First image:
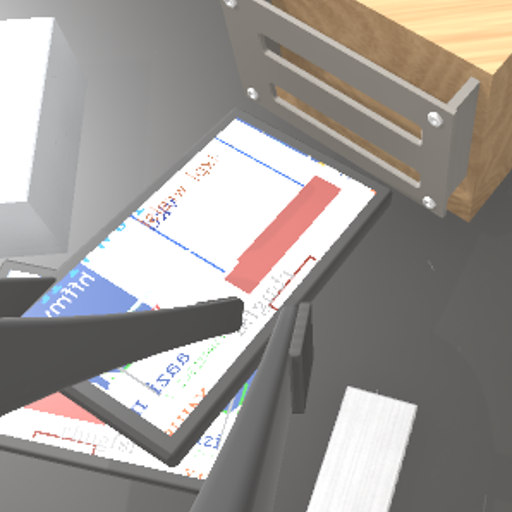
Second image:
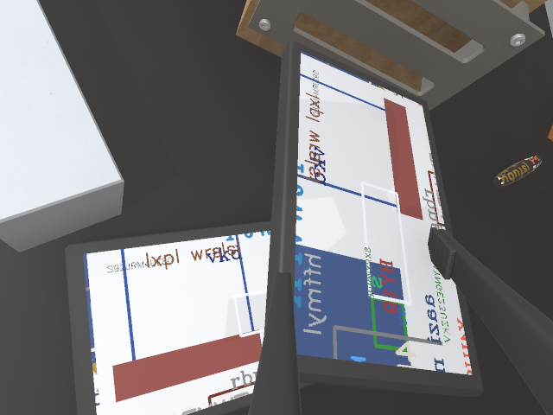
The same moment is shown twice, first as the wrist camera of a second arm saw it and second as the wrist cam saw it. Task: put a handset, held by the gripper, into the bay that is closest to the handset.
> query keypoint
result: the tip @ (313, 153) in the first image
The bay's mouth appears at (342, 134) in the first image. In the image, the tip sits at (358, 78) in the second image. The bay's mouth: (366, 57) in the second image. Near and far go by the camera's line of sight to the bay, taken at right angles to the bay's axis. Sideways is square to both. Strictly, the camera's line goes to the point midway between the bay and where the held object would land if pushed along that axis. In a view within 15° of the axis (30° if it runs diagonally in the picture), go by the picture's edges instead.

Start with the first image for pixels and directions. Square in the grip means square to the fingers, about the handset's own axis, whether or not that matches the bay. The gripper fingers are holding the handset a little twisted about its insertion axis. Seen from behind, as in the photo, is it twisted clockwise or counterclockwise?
Clockwise
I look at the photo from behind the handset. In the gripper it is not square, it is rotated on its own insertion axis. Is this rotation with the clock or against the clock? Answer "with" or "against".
with
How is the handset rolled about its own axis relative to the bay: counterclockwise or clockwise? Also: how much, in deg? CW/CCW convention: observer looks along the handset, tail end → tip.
1° clockwise
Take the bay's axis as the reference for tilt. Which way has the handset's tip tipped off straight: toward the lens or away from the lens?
Away from the lens, by 11°.
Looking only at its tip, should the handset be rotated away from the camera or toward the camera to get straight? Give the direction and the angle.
Toward the camera, 11°
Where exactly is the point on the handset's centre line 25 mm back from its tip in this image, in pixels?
(268, 200)
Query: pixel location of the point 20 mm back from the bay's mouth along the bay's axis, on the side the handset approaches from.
(304, 174)
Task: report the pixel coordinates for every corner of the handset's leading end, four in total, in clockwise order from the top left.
(240, 108), (391, 188), (389, 199), (240, 120)
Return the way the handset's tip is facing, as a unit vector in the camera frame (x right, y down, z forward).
[0.52, -0.67, 0.54]
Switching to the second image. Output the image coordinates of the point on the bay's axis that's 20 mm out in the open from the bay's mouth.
(360, 98)
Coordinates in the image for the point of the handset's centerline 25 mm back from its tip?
(362, 128)
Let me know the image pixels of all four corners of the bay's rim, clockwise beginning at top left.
(301, 12), (435, 84), (419, 95), (291, 28)
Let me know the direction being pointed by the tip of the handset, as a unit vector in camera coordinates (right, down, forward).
[0.05, -0.88, 0.48]
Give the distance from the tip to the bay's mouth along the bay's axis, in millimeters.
12.1
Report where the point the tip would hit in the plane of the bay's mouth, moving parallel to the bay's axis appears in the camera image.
(362, 53)
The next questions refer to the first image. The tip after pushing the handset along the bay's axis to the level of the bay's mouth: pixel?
(336, 129)
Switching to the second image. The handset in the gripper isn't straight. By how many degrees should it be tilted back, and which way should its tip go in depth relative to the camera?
6°, tip toward the camera
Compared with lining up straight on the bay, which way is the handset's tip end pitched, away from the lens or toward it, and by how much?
Away from the lens, 6°
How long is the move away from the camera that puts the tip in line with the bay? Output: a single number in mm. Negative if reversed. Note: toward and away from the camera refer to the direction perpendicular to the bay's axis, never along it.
1.9
